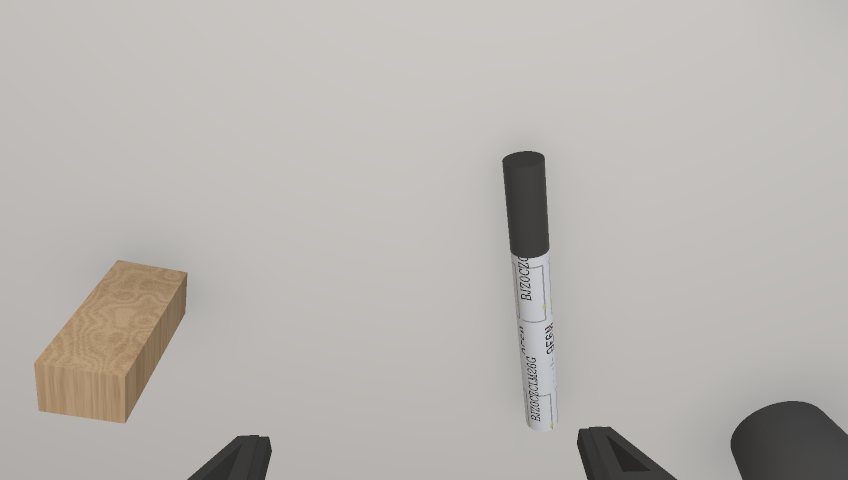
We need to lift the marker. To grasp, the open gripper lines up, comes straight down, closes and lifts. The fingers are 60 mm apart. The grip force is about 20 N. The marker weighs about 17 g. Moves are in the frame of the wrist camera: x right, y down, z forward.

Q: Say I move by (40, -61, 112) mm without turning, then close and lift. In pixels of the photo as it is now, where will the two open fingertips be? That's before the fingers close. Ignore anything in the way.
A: (449, 183) and (606, 179)

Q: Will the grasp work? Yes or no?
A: No
